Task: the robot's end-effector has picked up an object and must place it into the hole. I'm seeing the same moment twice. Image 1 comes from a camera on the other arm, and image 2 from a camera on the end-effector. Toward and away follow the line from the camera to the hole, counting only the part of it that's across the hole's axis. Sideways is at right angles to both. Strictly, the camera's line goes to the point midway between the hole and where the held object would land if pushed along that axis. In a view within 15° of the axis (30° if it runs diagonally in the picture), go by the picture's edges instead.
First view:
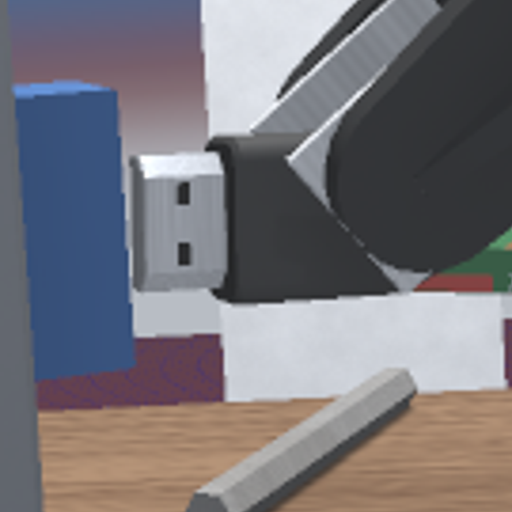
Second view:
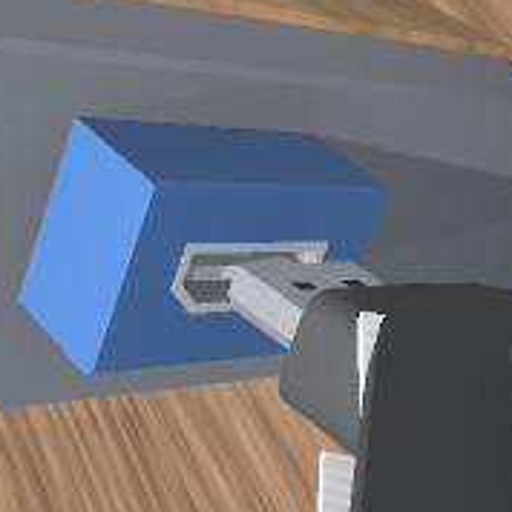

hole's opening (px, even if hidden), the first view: (106, 218)
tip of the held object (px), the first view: (137, 224)
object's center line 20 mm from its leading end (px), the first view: (317, 214)
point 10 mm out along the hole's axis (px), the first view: (200, 208)
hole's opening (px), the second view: (249, 276)
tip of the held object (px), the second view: (286, 285)
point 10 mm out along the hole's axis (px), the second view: (320, 338)
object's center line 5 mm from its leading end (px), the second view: (326, 313)
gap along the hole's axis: 3.4 mm
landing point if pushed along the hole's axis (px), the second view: (263, 265)
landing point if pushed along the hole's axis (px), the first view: (104, 227)

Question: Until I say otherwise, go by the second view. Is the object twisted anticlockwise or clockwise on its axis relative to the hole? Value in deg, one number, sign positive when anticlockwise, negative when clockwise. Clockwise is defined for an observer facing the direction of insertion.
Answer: -2.1

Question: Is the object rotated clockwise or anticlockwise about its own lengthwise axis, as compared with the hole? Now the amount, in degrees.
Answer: clockwise, 2.1 degrees

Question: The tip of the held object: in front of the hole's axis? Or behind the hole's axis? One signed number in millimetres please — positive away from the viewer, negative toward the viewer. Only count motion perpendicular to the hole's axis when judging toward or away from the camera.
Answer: 0.4

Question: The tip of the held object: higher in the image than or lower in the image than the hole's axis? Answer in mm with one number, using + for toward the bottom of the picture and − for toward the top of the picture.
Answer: -1.5

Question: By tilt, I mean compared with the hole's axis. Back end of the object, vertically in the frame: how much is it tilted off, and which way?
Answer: 4.3°, up

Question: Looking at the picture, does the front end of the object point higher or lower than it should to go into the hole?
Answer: lower
